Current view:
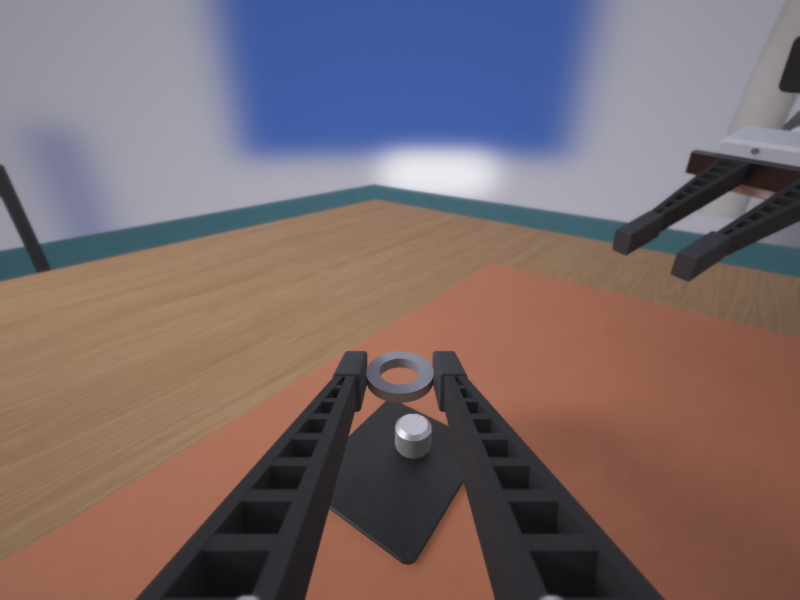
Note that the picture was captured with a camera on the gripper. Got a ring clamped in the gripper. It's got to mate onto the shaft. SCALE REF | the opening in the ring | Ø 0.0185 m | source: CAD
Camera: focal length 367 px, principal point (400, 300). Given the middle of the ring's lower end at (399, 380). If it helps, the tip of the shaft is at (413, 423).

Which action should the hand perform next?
Shift the ring 6.6 mm right and 3.3 mm to the far side. Then slide it straight on.
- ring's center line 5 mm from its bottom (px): (399, 371)
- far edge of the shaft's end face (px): (413, 413)
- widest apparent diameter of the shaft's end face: 28 px
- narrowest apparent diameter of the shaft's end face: 21 px
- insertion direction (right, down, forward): [0.00, 0.89, 0.45]
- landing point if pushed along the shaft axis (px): (400, 428)
